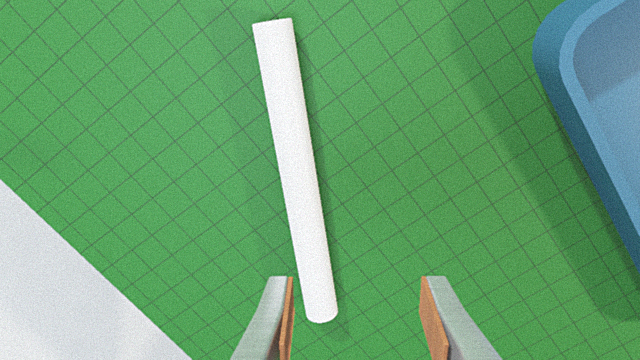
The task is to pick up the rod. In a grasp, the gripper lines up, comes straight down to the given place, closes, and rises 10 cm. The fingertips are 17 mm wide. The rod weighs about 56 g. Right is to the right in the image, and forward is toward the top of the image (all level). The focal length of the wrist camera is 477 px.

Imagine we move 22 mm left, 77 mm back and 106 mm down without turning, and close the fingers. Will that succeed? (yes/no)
yes

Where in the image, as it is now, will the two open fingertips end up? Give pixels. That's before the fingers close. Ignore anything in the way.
(274, 298) and (349, 298)

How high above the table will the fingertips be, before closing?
7 mm
